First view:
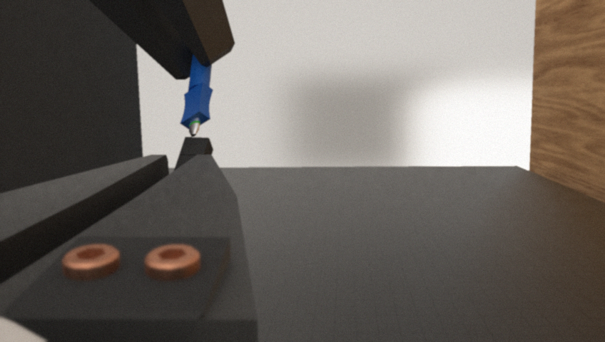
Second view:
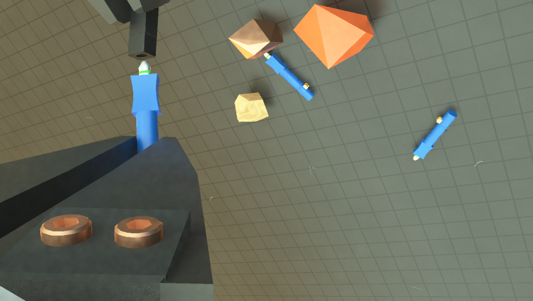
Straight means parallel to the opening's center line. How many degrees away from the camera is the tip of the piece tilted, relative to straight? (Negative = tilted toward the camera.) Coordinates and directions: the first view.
-3°
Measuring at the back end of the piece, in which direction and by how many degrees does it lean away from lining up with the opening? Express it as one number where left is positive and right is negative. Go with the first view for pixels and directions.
+9°
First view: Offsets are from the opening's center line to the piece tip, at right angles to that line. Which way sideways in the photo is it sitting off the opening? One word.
left
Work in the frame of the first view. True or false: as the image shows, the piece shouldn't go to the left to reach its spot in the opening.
True
